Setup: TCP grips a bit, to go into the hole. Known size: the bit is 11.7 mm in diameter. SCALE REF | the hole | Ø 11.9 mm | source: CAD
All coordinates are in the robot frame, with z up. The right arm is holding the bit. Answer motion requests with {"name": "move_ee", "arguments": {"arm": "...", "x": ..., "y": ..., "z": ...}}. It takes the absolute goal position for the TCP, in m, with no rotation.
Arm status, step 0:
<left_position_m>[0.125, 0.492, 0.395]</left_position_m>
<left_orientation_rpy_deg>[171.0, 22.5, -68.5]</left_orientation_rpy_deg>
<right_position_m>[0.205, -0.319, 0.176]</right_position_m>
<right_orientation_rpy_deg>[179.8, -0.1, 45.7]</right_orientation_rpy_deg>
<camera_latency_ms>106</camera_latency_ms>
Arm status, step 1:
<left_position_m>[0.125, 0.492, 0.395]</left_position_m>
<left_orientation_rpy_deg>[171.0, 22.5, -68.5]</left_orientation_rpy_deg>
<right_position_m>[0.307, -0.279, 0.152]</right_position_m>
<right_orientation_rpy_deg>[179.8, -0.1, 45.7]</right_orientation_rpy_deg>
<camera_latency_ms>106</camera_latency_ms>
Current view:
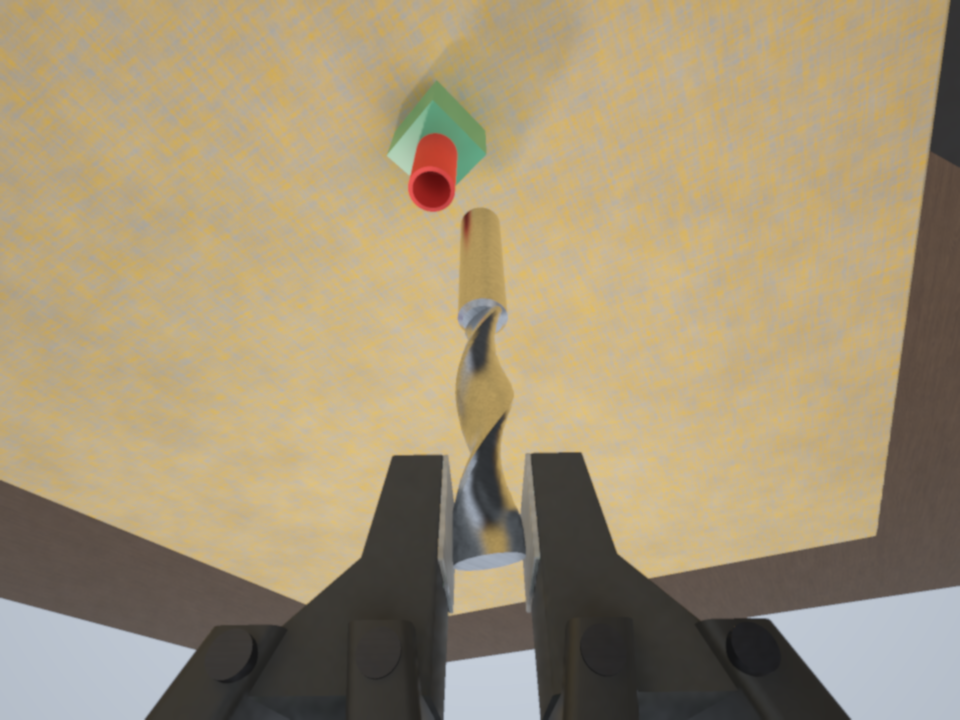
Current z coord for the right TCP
0.152

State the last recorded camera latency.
106 ms

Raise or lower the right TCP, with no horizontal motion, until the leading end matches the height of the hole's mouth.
{"name": "move_ee", "arguments": {"arm": "right", "x": 0.307, "y": -0.279, "z": 0.139}}
